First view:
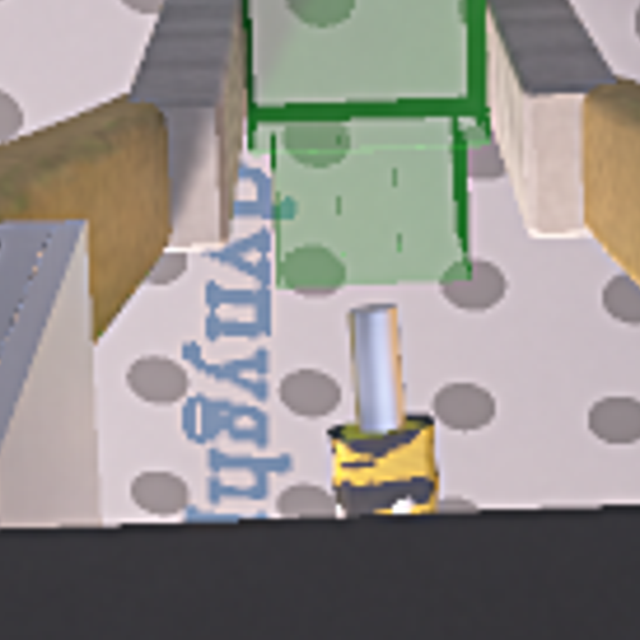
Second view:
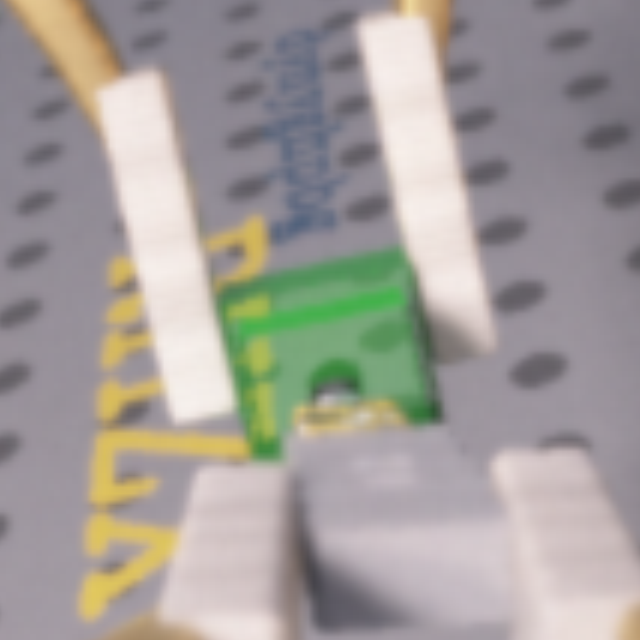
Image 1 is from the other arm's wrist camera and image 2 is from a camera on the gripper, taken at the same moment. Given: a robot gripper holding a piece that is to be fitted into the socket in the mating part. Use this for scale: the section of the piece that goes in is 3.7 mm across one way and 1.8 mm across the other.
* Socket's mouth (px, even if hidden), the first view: [370, 256]
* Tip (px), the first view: [372, 308]
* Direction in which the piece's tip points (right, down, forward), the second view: [-0.08, -0.05, 1.00]

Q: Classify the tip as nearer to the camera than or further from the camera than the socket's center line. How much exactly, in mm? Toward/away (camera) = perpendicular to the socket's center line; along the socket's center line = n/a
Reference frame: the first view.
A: 0.0 mm
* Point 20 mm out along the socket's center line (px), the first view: [379, 523]

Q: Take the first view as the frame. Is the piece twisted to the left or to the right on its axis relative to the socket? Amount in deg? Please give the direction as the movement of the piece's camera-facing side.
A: Can't tell exactly from this view: probably between 11° left and 20° right. I'd look again from closer, or from another side.
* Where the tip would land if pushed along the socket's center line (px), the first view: [370, 256]
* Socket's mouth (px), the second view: [337, 394]
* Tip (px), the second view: [339, 403]

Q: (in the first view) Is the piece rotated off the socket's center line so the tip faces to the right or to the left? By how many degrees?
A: Left, 2°

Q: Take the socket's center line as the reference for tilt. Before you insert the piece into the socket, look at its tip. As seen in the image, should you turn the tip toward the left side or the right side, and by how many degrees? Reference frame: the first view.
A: The right side, 2 degrees

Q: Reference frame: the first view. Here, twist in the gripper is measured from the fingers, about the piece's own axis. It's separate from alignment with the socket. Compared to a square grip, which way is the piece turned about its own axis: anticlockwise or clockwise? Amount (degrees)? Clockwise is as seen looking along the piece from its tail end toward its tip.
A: Unclear from this view: probably between 26° clockwise and 4° anticlockwise. A closer look or another angle would help.
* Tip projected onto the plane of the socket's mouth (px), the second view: [337, 394]
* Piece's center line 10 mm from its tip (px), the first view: [382, 442]
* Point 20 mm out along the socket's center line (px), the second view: [347, 449]
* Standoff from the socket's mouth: 3.8 mm

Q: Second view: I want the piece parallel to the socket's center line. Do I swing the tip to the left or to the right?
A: Right

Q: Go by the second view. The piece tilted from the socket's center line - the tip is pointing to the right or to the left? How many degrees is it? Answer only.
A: Left, 2°
